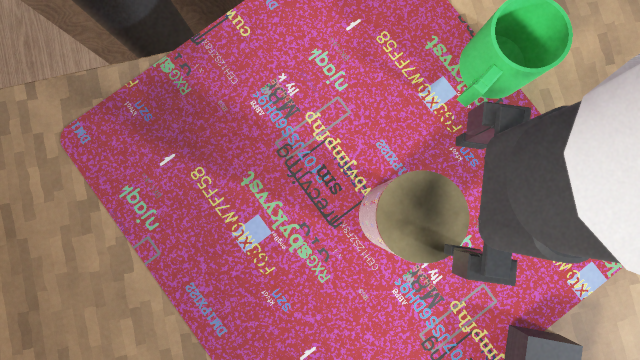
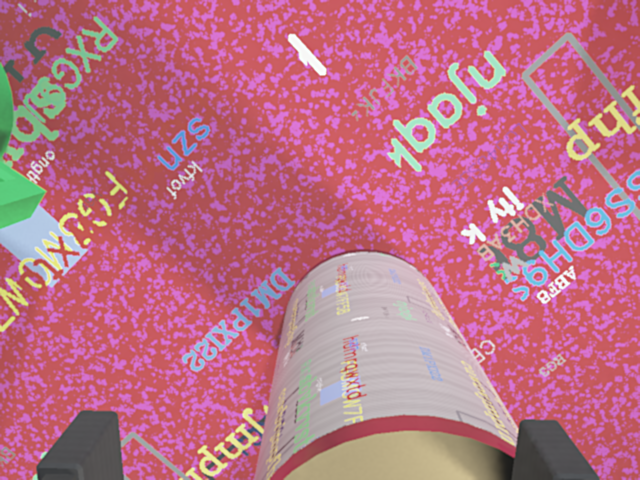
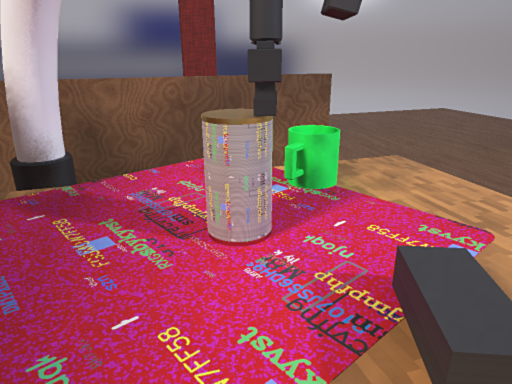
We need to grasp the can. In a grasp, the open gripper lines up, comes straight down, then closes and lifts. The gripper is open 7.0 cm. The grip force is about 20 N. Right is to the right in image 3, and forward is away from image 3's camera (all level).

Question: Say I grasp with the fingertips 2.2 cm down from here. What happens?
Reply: A finger hits the can on the way in.
